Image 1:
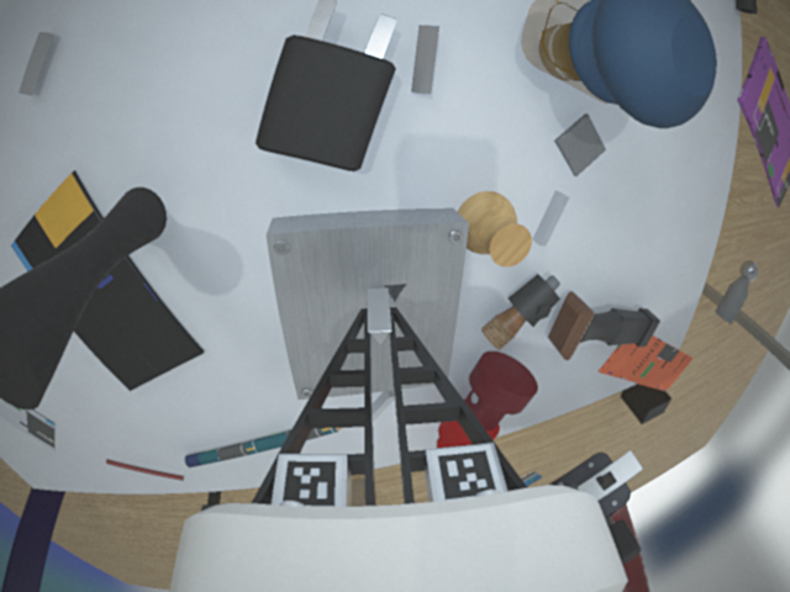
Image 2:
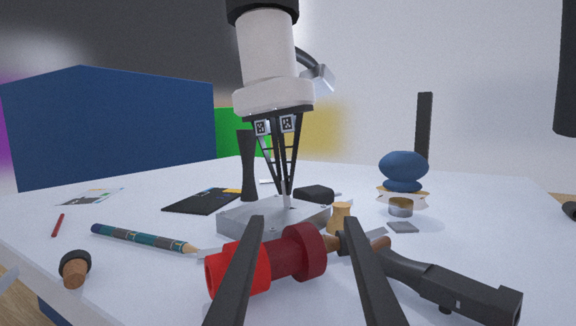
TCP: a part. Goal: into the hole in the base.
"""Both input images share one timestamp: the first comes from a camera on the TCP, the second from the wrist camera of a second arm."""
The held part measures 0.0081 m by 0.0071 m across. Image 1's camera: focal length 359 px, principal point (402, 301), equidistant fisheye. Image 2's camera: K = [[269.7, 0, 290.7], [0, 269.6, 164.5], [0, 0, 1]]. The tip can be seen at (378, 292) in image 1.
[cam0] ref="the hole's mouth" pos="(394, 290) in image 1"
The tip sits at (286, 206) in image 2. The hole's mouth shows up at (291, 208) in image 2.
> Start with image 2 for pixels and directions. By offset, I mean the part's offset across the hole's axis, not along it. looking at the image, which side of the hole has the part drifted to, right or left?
left
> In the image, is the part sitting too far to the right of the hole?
No
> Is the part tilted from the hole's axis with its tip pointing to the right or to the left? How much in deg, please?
6° right
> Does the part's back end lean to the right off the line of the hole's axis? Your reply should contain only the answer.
No
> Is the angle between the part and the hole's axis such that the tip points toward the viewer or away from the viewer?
Toward
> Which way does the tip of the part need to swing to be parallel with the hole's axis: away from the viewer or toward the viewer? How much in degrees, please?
4° away
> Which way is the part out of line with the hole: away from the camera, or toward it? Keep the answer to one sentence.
It is out of line away from the camera.
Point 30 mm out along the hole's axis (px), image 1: (410, 334)
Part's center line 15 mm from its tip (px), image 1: (379, 314)
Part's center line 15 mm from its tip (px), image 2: (285, 192)
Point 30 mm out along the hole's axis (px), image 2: (291, 180)
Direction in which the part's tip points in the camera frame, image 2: [0.12, 0.99, 0.10]
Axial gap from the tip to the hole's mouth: 0.5 mm
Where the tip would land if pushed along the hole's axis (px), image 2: (286, 206)
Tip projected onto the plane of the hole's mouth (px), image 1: (377, 292)
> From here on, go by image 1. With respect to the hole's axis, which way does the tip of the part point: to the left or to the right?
Right
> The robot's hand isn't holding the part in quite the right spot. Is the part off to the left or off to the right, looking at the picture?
It's off to the left.
